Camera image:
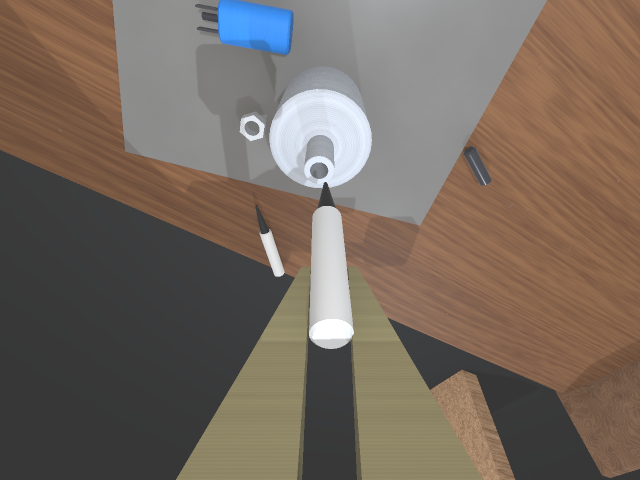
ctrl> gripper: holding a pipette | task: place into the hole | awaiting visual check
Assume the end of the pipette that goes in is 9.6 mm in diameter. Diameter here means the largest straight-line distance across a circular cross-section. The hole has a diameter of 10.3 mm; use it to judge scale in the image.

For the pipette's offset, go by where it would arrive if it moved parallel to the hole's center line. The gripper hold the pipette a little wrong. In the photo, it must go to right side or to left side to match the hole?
Left side
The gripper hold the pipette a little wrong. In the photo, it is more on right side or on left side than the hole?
Right side
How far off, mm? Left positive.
-3.6 mm
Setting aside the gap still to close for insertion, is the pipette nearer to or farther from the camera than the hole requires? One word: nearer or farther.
nearer
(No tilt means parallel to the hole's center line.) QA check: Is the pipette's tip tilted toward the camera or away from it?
The tip is tilted 2° away from the camera.
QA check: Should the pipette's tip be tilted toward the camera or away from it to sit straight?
The tip should be tilted 2° toward the camera.
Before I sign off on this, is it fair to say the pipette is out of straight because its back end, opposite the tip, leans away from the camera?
No
